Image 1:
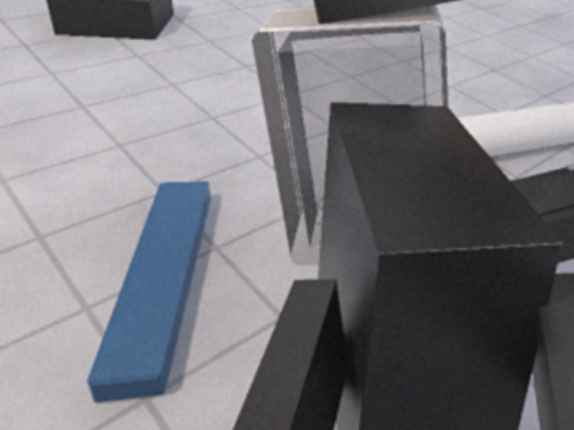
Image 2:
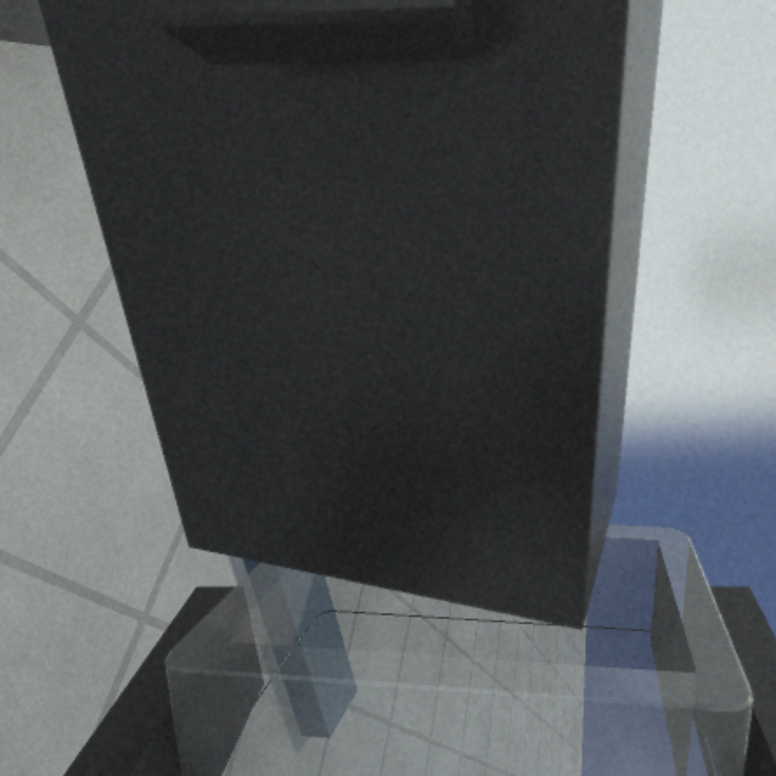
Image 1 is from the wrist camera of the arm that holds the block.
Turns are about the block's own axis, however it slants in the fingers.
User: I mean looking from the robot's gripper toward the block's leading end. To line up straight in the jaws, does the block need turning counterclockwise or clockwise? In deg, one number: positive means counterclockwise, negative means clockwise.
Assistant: 10

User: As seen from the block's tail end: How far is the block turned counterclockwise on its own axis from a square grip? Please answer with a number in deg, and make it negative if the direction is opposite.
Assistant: -10

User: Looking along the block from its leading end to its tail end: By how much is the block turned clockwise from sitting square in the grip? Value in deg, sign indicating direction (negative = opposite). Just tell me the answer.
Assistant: -10
